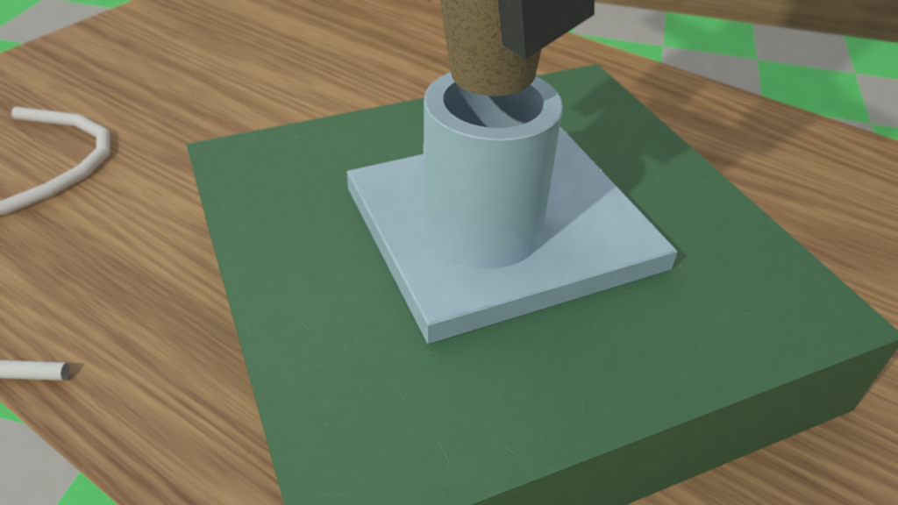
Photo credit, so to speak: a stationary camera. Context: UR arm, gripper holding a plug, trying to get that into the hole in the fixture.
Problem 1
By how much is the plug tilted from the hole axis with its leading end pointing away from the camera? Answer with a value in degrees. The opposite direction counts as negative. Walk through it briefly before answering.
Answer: If it were straight, the plug would be seen about 61° from end-on
It's seen about 58° from end-on
Its back end leans 61 - 58 = 3° towards the camera, so its leading end points away from the camera
Answer: +3

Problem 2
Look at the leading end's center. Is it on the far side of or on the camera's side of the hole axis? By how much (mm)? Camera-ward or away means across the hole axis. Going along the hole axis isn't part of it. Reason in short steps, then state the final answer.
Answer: Leading end at (493, 72), hole at (493, 99)
Gap along the axis ≈ 8.2 mm
Pushed straight in, it lands at (491, 98)
Its miss has a component of 1.3 px away from the camera
Scale that way ≈ 1.87 px/mm
Offset = 1.3 / 1.87 = 0.7 mm
Answer: far side, 0.7 mm

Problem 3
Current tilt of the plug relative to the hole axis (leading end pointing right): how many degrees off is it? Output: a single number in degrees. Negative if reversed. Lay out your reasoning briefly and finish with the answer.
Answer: Leading end at (493, 72)
10 mm back along its center line: (494, 38)
If it were straight, that would be at (496, 38)
The difference has a component of 1.5 px left
At about 3.78 px/mm, that's 1.5 / 3.78 = 0.4 mm
Its back end leans asin(0.4 / 10) = 2° that way, so its leading end points right
Answer: +2

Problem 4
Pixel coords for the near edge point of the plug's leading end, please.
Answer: (491, 95)

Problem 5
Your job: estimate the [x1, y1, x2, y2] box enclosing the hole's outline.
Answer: [443, 74, 543, 127]

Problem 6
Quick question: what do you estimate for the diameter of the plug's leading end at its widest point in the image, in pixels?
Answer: 84 px

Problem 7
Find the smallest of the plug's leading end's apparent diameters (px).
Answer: 45 px

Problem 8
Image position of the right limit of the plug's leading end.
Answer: (535, 73)

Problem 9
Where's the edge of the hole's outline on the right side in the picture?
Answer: (543, 103)

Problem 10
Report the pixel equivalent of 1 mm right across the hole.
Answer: 3.6

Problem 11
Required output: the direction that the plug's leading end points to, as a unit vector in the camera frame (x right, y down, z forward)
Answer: [0.01, 0.70, 0.71]
